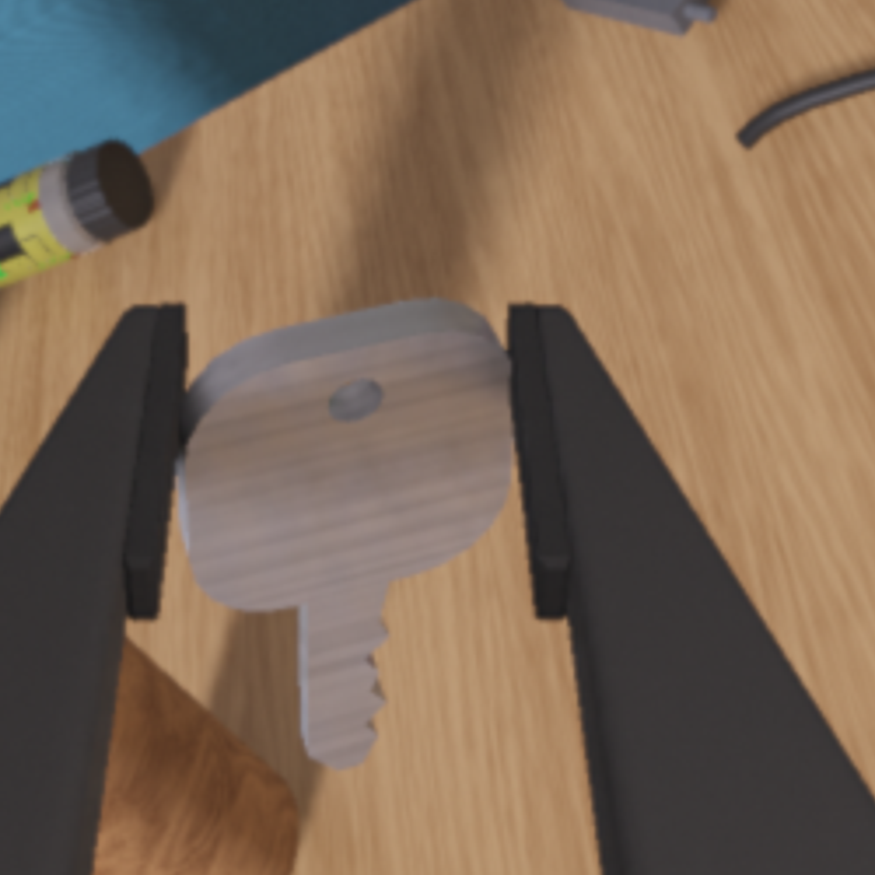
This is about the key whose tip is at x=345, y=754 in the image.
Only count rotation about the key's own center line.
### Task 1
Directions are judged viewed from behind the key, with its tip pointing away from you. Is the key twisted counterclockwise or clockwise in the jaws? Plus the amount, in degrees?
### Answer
17° counterclockwise
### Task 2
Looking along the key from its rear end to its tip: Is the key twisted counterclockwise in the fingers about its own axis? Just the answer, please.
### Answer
yes
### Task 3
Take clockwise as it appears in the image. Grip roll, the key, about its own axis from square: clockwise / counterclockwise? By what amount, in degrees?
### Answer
17° counterclockwise
